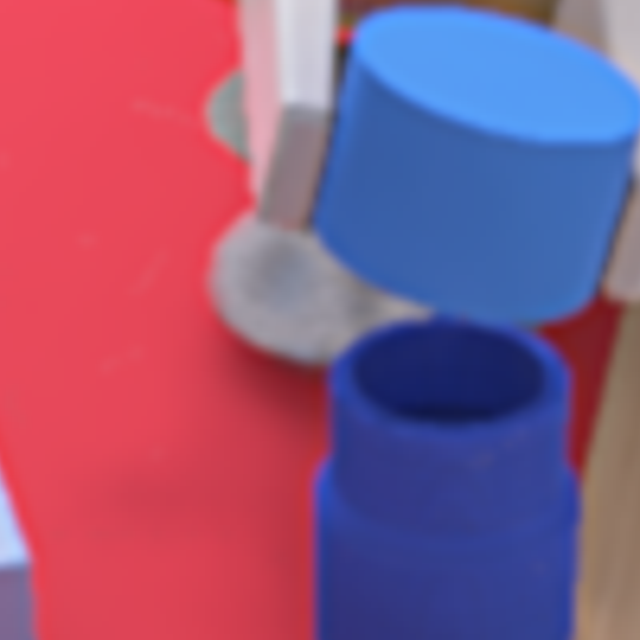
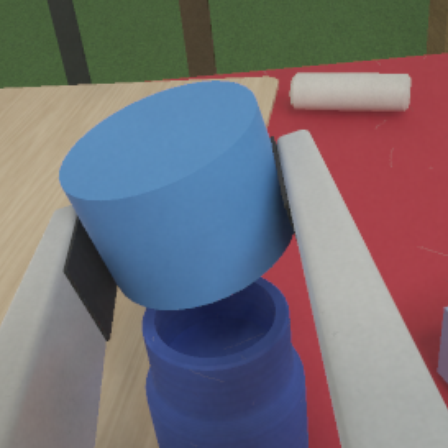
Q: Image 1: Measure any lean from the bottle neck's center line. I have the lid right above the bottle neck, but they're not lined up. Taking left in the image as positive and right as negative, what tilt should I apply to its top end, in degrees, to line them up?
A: 13°
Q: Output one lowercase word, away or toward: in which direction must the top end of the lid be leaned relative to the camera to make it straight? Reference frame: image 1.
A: toward
